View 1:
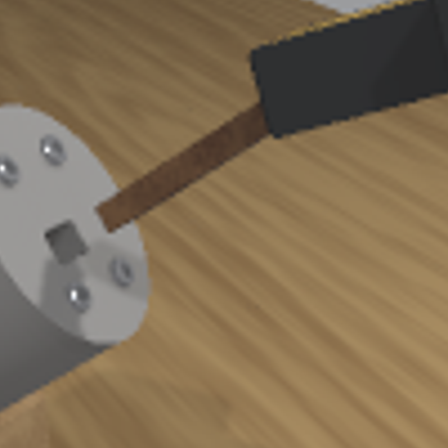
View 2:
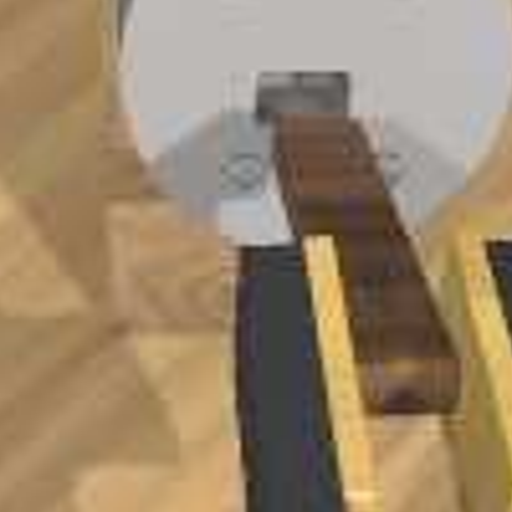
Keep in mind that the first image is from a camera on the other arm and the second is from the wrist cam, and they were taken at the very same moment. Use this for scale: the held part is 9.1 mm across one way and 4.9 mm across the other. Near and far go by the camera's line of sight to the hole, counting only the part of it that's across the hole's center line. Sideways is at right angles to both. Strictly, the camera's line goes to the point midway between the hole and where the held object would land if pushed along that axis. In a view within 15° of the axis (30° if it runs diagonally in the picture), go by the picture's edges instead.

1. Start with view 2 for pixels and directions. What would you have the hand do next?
It's lined up and straight, so slide it straight in.

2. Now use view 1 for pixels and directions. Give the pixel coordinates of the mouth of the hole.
(67, 242)

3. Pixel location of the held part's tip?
(112, 215)

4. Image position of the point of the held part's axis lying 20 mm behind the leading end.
(204, 156)

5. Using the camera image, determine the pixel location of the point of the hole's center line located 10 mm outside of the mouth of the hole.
(110, 214)

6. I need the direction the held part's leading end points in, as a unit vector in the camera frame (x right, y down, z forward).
[-0.73, 0.31, 0.61]

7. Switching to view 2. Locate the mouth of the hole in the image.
(303, 100)

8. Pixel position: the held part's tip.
(314, 139)

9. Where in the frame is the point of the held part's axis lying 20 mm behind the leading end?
(343, 224)

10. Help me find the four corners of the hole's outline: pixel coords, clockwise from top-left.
(258, 73), (351, 72), (347, 126), (256, 127)

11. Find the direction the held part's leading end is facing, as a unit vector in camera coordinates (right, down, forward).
[-0.08, -0.56, 0.82]

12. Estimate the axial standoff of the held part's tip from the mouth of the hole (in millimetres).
10.4

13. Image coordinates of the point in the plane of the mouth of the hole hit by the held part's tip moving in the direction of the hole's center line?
(302, 102)

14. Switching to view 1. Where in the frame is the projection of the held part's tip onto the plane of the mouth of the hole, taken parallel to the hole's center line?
(67, 244)
